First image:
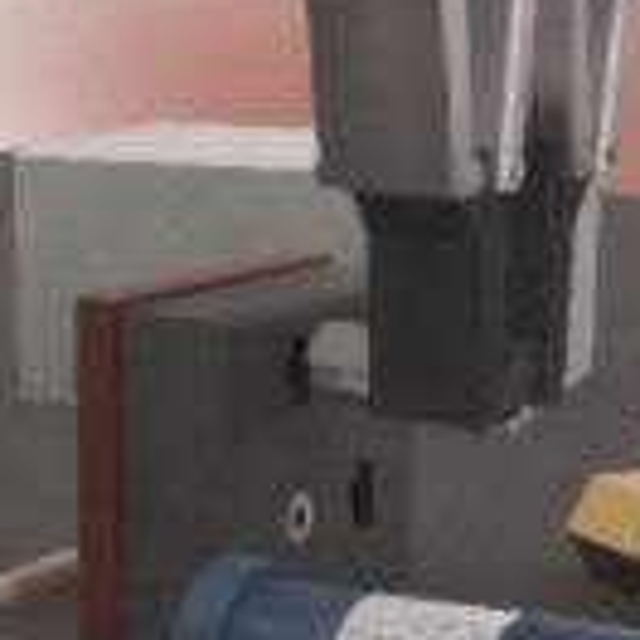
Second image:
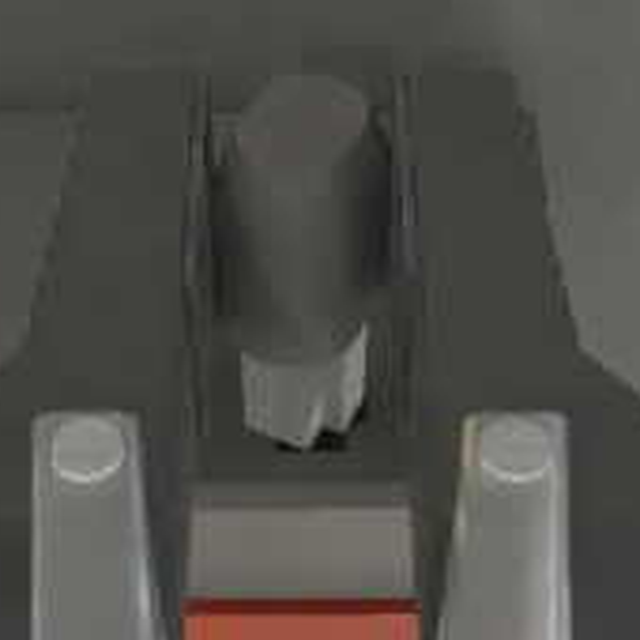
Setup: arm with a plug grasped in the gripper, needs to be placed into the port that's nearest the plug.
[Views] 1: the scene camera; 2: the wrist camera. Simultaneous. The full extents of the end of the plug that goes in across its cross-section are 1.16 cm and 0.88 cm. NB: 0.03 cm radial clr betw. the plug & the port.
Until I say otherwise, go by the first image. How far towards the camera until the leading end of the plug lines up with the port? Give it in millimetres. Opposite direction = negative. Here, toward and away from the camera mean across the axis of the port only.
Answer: 0.5
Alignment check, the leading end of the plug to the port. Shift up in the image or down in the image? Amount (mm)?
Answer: down, 2.1 mm
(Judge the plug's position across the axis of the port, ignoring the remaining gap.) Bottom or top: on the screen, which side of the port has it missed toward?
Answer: top
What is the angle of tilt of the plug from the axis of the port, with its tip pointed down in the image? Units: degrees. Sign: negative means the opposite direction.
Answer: 0
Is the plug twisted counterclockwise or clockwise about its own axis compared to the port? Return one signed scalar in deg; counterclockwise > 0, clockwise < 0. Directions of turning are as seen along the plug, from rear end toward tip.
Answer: -26
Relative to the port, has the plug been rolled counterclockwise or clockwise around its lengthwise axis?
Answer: clockwise
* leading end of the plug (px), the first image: (322,360)
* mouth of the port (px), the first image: (300,370)
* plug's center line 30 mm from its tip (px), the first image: (481,377)
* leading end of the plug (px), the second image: (301,396)
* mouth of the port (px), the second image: (310,401)
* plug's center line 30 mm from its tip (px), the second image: (301,180)
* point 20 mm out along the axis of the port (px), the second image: (310,270)
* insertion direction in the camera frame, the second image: [0.01, 0.68, 0.73]
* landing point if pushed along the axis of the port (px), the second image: (302,417)
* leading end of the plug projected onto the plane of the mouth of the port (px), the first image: (303,358)
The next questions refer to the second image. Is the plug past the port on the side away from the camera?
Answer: No
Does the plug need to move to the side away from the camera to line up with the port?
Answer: Yes
